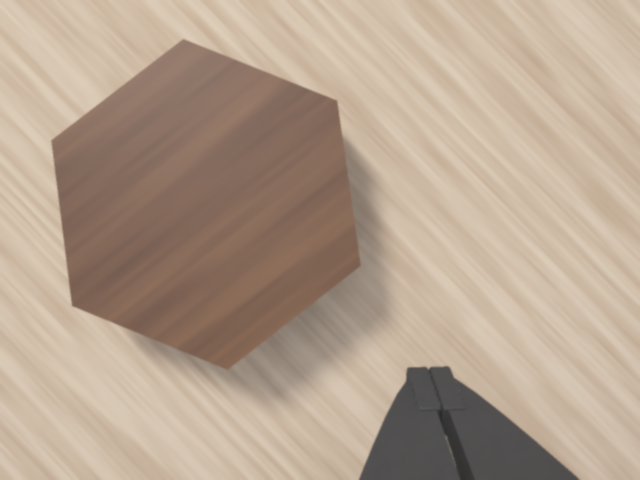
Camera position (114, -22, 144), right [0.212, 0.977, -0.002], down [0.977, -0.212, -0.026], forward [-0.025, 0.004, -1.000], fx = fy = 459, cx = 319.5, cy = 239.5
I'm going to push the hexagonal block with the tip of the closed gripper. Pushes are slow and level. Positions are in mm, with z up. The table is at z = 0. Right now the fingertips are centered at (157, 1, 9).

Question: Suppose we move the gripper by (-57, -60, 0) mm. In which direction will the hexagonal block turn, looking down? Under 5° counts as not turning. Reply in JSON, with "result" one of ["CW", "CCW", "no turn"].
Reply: {"result": "CW"}

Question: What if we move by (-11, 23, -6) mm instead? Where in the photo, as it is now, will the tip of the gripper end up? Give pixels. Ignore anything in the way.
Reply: (488, 323)

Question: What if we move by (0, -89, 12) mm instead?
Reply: (108, 464)
